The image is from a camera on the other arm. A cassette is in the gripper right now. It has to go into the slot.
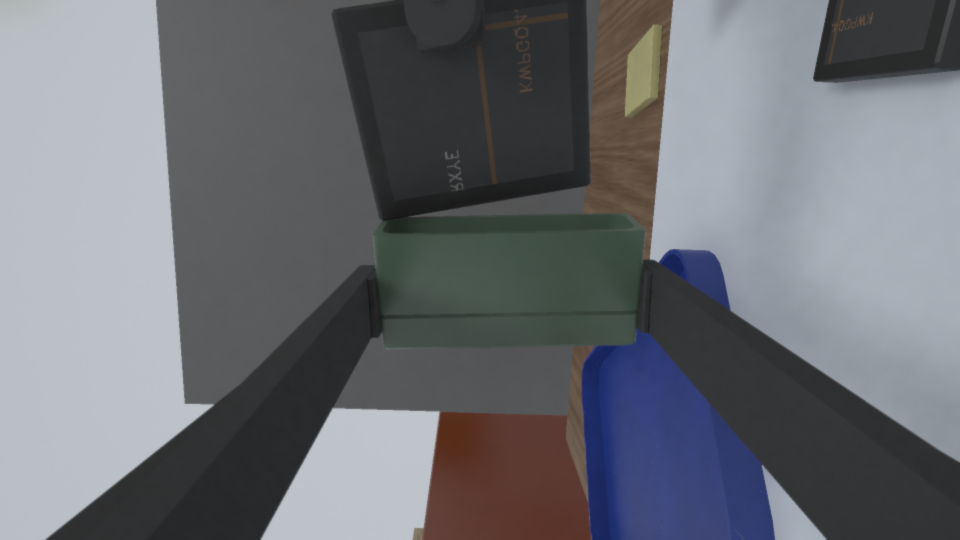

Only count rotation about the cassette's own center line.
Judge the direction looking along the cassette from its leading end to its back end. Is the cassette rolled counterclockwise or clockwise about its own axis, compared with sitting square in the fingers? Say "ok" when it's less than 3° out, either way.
Clockwise

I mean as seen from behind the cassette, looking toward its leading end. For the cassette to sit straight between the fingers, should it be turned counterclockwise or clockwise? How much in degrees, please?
24° clockwise

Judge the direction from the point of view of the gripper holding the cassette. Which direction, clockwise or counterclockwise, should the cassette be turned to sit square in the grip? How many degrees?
24° clockwise
